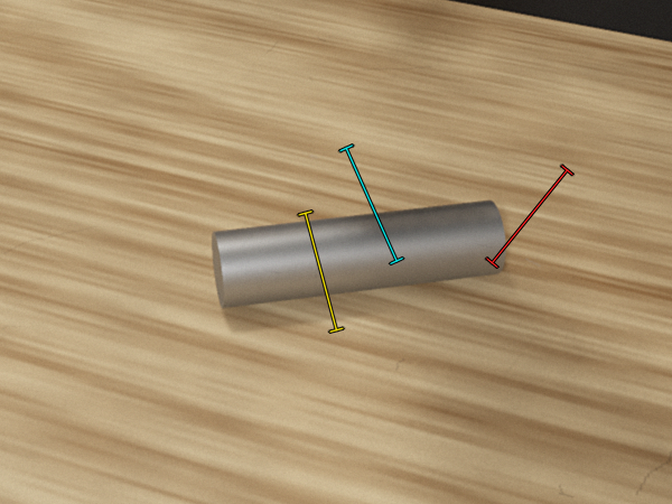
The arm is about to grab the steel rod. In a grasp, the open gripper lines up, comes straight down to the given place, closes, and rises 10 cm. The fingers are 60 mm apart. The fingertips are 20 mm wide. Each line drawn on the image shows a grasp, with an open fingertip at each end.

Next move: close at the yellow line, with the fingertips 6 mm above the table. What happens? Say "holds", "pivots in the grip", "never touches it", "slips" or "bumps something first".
holds
